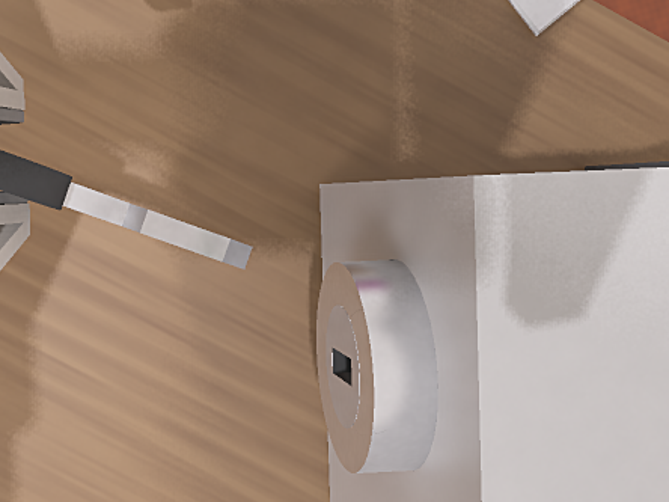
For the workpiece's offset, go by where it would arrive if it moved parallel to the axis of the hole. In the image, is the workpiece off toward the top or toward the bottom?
Top
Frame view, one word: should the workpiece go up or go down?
down
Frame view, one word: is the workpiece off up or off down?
up
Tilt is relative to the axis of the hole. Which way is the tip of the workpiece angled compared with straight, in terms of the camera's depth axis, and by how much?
Away from the camera, 5°
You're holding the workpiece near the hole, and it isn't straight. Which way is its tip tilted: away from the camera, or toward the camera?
away
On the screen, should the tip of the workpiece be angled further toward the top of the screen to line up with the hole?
Yes
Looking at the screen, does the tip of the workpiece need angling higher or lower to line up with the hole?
Higher
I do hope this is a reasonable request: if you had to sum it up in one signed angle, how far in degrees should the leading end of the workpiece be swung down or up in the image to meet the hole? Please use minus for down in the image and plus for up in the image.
+22°
